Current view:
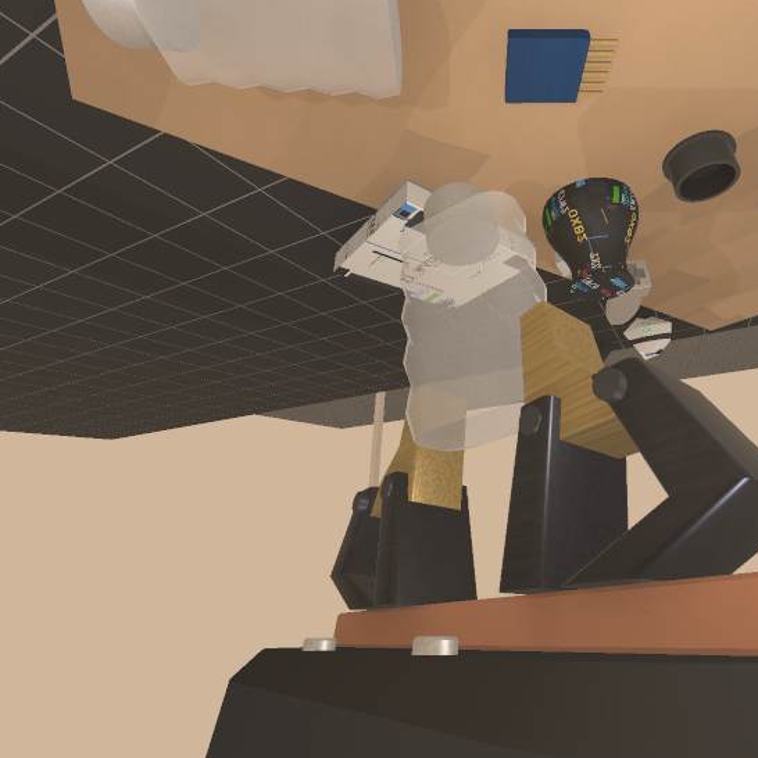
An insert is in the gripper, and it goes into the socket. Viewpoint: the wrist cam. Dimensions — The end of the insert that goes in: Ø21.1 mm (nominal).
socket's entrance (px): (706, 182)
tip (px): (457, 208)
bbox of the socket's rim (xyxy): [679, 163, 735, 199]
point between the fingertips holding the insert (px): (489, 364)
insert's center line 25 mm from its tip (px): (468, 271)
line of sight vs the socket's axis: 55 degrees
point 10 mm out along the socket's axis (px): (713, 201)
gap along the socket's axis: 30.9 mm
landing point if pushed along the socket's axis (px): (457, 136)
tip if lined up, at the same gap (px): (729, 245)

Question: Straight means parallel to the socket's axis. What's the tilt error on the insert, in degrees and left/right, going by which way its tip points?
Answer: 9° left

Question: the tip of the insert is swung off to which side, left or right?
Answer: left

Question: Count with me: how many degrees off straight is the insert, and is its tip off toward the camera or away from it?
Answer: 5 degrees, away from the camera.

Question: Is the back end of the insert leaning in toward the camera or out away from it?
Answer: toward

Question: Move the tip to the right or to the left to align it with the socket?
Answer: right

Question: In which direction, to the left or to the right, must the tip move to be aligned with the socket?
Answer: right

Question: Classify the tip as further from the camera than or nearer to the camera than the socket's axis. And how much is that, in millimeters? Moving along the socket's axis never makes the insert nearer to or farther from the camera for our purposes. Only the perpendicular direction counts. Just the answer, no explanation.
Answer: nearer, 61.1 mm

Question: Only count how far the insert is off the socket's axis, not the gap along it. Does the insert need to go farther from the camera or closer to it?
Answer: Farther from the camera, by 61.1 mm.
